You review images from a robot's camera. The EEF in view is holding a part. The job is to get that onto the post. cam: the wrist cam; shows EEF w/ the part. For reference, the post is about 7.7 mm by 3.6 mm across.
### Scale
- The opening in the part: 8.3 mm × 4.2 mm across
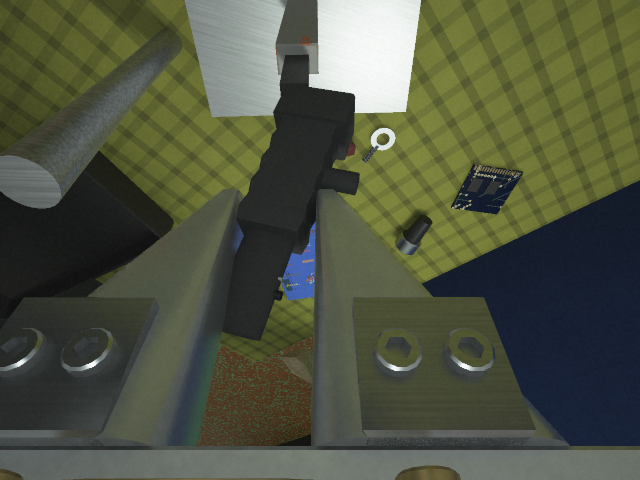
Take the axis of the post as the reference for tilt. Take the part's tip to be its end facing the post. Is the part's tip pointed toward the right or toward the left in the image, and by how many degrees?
Toward the right, 15°

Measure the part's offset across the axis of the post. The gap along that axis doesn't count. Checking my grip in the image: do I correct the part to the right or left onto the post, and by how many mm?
Left, 7.3 mm

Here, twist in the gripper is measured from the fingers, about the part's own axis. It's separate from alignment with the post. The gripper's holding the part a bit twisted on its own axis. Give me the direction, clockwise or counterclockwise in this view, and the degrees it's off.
Counterclockwise, 3°

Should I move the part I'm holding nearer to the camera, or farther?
I should move it farther.

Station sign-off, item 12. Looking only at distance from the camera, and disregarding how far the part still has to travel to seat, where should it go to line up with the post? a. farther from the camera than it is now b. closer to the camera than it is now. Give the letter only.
a

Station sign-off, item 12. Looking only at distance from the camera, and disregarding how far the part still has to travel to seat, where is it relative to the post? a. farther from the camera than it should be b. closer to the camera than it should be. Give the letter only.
b

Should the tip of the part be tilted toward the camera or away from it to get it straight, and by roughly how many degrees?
Away from the camera, 19°

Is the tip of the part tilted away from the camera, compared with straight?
No
